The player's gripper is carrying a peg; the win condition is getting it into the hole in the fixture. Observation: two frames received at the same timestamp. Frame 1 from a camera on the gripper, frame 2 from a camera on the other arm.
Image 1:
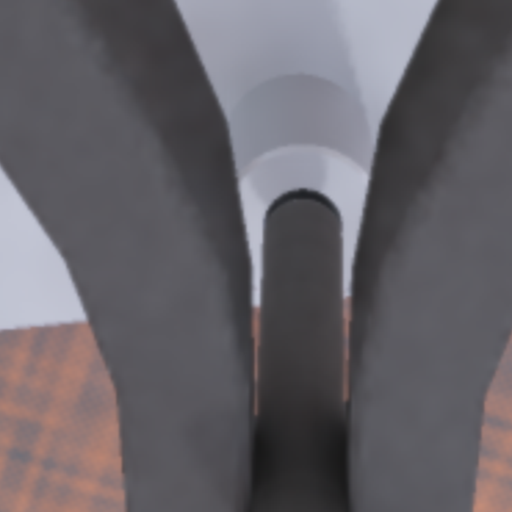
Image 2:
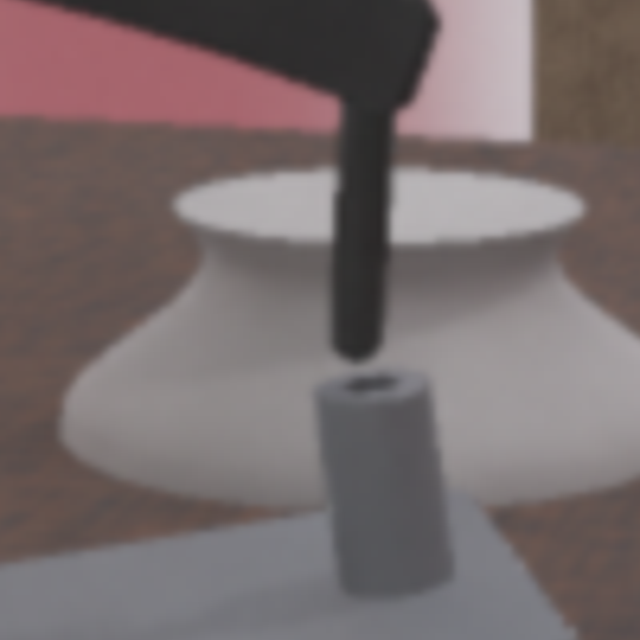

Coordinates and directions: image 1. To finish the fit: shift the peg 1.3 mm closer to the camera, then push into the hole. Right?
No. That move goes the wrong way. Tilt the peg's rear end 2 degrees right and 10 degrees closer to the camera, pivoting on its tip. Shift the peg 1.3 mm farther from the camera. Then guide it straight in.
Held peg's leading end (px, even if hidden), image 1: (302, 220)
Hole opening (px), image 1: (302, 227)
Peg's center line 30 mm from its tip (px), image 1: (300, 448)
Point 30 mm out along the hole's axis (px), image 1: (312, 375)
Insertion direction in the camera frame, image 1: [-0.02, -0.43, 0.90]
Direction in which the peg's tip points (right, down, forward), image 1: [0.01, -0.59, 0.81]
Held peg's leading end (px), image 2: (354, 362)
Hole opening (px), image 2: (371, 384)
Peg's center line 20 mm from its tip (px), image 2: (365, 164)
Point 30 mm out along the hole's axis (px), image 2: (330, 85)
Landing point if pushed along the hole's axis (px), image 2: (358, 385)
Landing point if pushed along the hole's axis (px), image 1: (302, 210)
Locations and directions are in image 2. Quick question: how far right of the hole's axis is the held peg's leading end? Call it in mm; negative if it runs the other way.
-1.3
